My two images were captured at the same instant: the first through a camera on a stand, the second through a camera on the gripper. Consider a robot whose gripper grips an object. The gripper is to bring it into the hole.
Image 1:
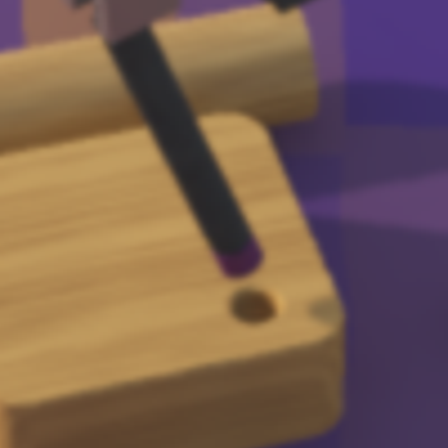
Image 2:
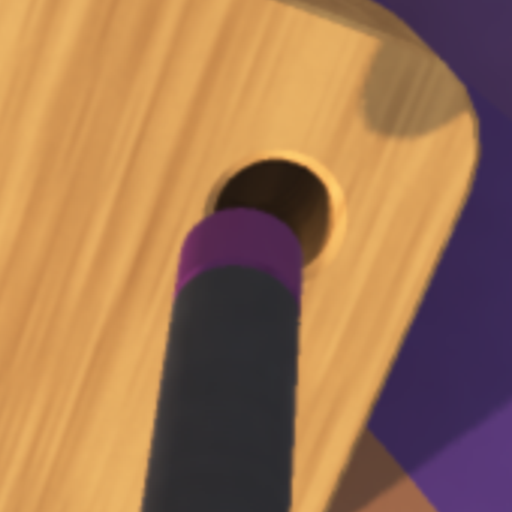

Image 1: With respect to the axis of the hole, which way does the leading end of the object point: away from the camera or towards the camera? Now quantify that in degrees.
5° away
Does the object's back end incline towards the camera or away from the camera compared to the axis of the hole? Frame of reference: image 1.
towards
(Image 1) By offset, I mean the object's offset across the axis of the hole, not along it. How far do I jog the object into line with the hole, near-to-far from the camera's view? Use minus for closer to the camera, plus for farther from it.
-2.4 mm
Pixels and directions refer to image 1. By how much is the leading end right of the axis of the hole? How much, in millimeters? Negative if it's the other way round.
-2.0
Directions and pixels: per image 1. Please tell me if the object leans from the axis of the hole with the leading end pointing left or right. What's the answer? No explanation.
right
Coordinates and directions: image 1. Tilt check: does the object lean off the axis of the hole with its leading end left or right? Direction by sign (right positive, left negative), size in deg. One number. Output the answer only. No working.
+18
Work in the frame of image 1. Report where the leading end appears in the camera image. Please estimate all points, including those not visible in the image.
(243, 264)
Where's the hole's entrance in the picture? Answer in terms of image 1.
(255, 304)
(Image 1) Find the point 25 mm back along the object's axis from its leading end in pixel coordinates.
(202, 182)
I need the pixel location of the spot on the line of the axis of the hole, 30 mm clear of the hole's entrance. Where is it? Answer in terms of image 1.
(252, 191)
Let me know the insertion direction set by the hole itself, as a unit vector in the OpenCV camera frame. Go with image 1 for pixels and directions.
[-0.04, 0.76, 0.65]
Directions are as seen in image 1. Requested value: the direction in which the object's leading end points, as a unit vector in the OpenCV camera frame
[0.25, 0.66, 0.71]
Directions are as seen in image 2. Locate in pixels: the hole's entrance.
(274, 221)
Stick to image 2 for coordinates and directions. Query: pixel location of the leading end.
(241, 254)
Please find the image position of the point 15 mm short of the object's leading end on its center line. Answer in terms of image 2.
(229, 374)
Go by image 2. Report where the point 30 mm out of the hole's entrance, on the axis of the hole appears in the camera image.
(312, 344)
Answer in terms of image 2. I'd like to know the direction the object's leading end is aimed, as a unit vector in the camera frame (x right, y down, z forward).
[0.11, -0.63, 0.77]
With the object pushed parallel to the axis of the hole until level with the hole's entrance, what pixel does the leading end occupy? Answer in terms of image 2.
(235, 224)
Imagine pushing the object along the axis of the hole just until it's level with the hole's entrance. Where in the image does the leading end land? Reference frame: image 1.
(244, 296)
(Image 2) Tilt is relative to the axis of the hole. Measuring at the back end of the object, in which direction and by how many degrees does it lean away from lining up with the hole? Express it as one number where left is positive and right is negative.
+10°
